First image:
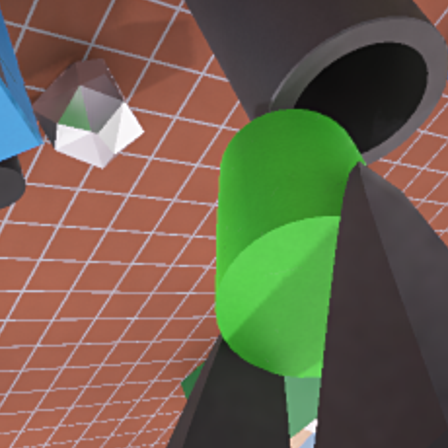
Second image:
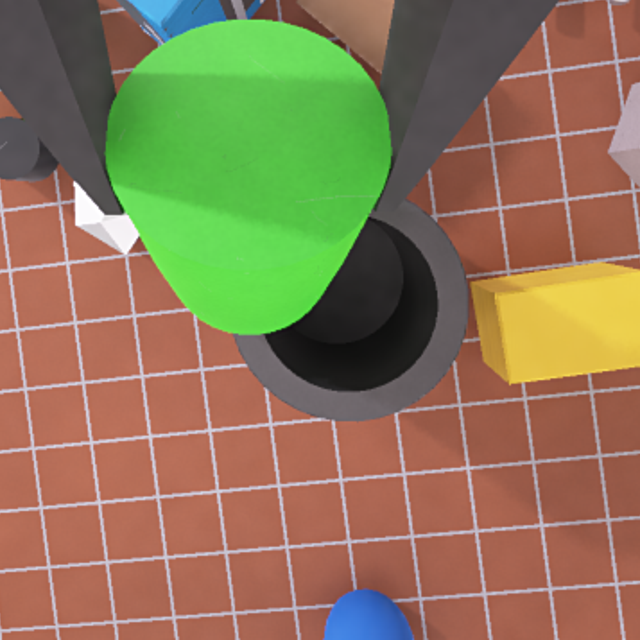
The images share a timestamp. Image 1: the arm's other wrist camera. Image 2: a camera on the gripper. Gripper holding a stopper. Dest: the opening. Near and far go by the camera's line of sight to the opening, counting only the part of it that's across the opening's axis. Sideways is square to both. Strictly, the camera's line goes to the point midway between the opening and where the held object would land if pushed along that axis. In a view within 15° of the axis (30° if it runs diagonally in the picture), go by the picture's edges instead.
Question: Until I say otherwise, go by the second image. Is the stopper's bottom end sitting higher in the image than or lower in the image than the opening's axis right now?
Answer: Higher

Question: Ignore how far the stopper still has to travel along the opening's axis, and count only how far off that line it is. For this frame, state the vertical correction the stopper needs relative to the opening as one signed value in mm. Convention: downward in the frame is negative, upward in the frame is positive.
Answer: -9.4 mm

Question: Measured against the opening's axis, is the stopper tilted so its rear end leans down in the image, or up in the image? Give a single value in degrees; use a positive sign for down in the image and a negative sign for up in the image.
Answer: -24

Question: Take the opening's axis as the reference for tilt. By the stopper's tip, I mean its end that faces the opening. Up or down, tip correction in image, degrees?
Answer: Up 24°

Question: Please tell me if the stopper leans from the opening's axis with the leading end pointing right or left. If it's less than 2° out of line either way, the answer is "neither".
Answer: Left

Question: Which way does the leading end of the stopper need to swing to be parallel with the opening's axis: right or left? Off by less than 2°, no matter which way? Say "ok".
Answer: Right
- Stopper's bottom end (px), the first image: (289, 172)
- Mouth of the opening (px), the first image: (359, 106)
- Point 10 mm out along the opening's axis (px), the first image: (382, 138)
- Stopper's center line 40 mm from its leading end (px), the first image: (320, 299)
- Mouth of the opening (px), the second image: (346, 303)
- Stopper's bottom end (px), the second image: (249, 253)
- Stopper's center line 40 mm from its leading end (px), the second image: (247, 137)
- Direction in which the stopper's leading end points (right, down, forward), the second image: [0.01, 0.40, 0.92]
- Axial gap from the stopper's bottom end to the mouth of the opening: 6.1 mm
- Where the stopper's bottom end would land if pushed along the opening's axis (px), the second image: (251, 250)
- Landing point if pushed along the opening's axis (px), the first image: (278, 152)

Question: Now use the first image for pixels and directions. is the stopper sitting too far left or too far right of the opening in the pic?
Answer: too far left

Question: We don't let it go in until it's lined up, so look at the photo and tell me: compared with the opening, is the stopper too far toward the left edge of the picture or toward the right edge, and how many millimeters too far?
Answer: Toward the left edge, 19.5 mm

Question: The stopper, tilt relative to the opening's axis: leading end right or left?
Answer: Right

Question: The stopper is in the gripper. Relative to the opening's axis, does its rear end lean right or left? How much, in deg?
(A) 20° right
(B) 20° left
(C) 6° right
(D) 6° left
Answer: D
